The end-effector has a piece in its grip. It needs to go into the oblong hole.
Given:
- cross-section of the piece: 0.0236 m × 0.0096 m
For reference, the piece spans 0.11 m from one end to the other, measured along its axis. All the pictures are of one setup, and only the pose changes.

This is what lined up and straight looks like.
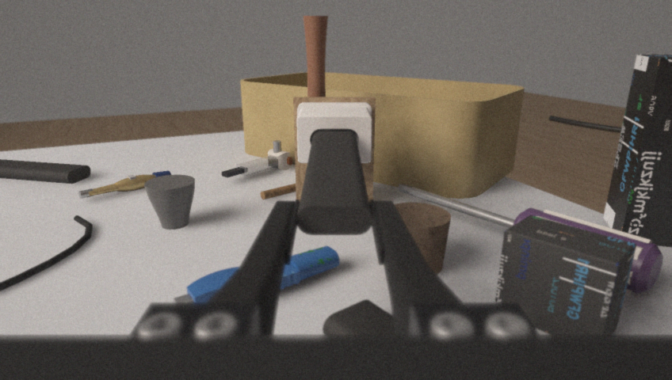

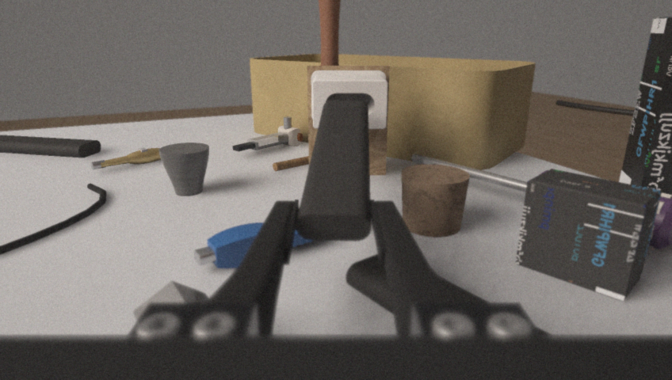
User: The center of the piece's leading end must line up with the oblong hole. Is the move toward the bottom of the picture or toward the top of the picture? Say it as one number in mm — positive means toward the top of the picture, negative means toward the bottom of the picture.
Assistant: 1.2

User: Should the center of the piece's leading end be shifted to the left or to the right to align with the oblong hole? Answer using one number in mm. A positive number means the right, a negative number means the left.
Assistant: 2.5
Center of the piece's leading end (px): [345, 109]

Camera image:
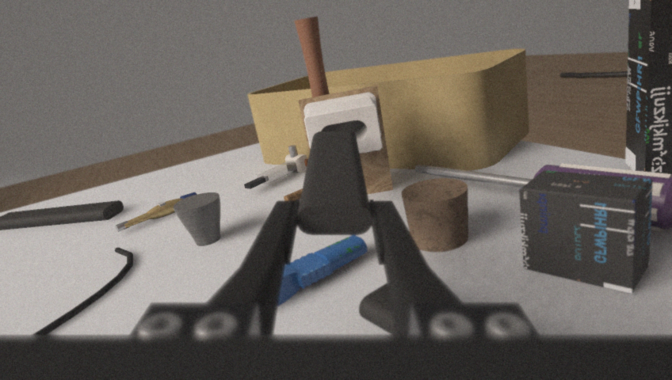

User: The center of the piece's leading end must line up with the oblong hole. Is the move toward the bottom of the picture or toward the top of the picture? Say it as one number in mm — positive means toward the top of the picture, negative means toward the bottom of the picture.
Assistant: 1.8

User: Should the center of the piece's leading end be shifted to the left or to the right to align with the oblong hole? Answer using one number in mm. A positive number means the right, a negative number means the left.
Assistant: 5.1
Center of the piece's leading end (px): [334, 140]

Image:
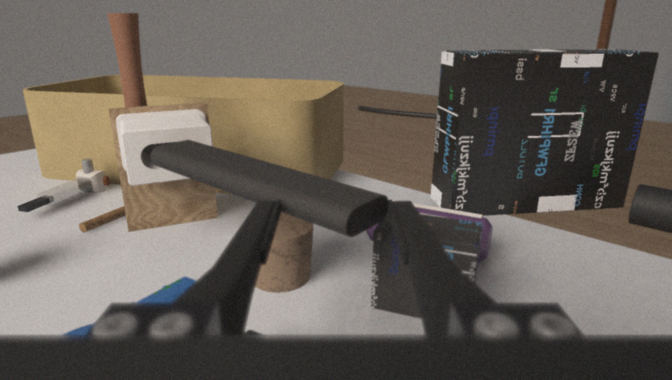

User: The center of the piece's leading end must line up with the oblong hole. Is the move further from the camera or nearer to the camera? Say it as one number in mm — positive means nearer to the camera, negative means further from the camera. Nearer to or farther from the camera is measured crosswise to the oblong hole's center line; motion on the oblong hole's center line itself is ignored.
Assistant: -1.8

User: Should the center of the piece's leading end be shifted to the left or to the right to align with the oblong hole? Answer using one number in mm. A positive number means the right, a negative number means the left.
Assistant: -1.9
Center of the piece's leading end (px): [174, 152]

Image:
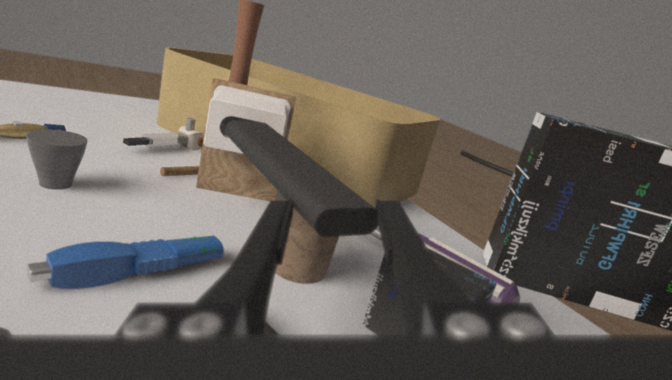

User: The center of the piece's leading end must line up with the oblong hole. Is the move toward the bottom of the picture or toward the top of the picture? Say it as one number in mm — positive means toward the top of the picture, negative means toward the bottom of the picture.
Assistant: -1.5

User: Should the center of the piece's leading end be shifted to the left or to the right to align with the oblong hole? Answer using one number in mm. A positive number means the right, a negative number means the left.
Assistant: -2.1
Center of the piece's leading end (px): [248, 130]

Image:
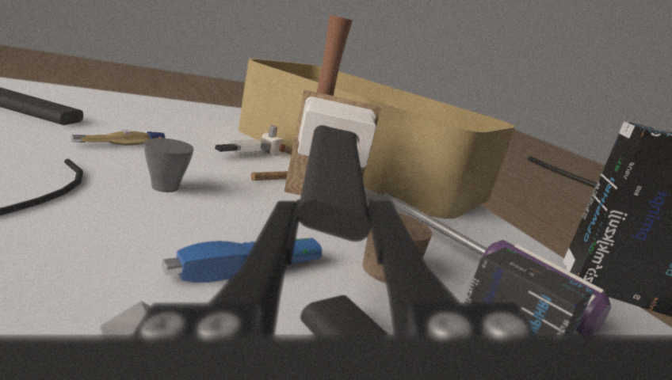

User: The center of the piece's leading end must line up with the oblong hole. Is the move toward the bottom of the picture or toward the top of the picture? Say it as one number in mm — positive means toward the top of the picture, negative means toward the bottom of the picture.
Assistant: -3.4

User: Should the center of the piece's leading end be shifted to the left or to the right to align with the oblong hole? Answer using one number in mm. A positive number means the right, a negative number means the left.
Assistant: 0.9
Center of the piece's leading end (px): [334, 138]

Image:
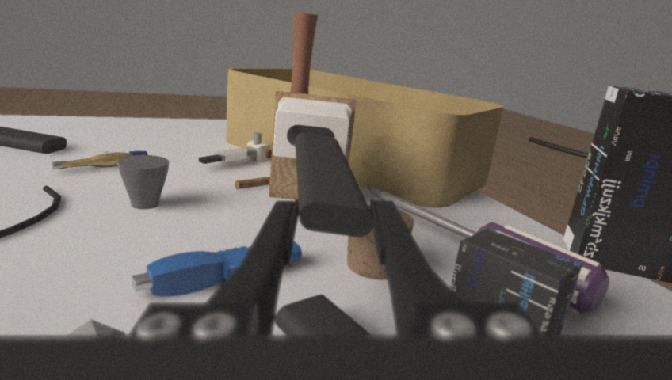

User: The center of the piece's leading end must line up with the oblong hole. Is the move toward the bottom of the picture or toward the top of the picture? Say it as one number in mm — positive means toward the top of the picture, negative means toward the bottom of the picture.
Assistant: 2.3

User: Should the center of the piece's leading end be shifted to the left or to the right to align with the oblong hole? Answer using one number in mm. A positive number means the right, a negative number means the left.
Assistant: -3.5
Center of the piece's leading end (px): [317, 143]

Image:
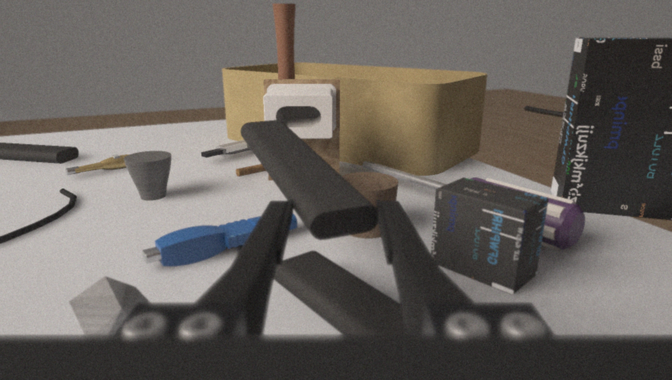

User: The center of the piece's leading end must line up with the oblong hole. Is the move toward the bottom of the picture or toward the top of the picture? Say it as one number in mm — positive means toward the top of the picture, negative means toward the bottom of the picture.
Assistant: 0.9

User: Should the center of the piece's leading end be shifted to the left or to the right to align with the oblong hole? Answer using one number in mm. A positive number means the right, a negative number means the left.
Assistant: 15.6
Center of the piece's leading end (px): [263, 130]
